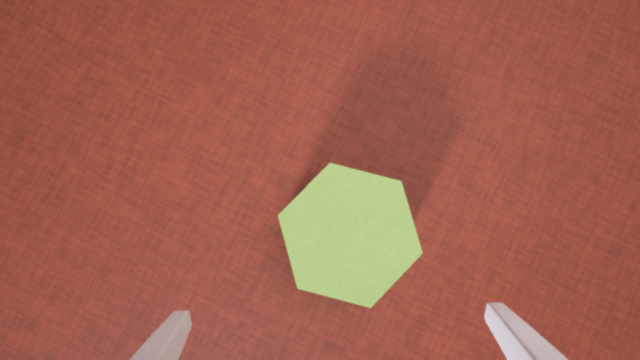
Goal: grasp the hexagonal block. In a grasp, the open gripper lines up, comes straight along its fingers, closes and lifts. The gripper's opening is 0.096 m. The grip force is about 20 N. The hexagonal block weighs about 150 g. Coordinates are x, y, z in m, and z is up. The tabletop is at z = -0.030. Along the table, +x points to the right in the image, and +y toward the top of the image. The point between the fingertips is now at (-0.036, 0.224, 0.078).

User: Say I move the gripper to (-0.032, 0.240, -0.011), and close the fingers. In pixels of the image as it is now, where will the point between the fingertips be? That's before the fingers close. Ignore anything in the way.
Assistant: (337, 235)

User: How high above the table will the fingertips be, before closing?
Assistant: 0.019 m

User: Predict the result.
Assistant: It's held firmly, and lifts cleanly.
